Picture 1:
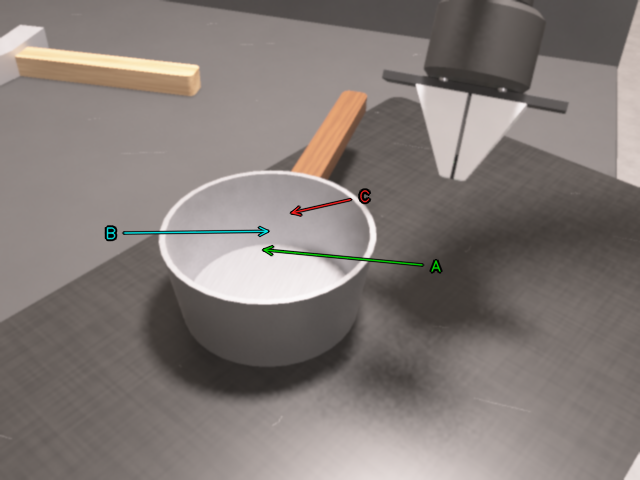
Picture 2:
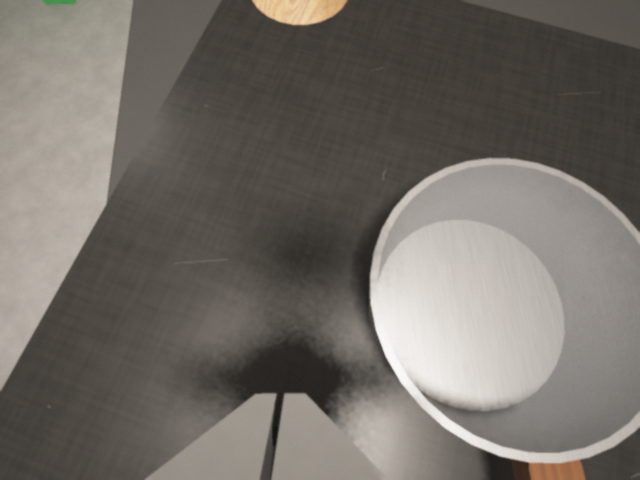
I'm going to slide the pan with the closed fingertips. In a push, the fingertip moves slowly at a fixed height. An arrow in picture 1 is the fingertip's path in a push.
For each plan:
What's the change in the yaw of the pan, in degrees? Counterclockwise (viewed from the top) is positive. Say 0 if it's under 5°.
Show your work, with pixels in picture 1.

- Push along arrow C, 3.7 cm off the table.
Center of mass: (275, 264)
Path: (350, 199) to (292, 212)
Looking along the push, its line passes 3.5 cm right of the center of mass.
Pushing on the right turns it counterclockwise.
Answer: 22
